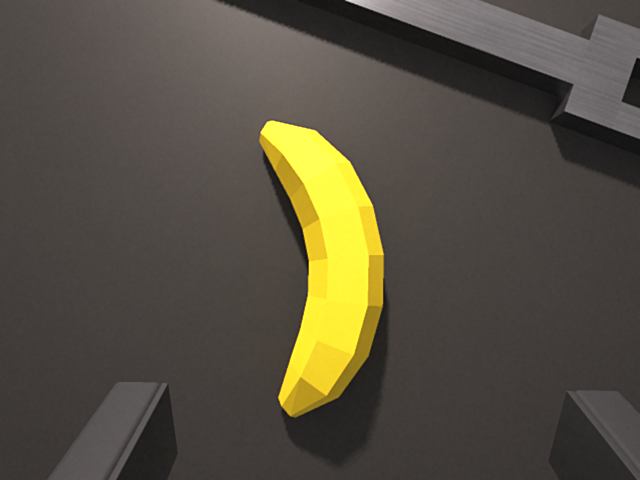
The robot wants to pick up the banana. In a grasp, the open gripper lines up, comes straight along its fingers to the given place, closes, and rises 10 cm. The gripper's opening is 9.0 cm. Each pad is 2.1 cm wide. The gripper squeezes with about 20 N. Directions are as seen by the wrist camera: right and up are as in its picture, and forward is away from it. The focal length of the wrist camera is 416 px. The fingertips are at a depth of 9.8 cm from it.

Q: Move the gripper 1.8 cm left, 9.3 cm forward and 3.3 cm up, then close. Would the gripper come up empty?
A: No.

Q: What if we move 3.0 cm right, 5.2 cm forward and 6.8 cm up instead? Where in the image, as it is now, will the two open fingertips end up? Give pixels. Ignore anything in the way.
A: (308, 167) and (558, 171)

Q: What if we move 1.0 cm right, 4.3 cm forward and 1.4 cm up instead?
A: (247, 323) and (513, 328)

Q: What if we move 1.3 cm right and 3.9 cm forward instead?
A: (255, 367) and (528, 372)
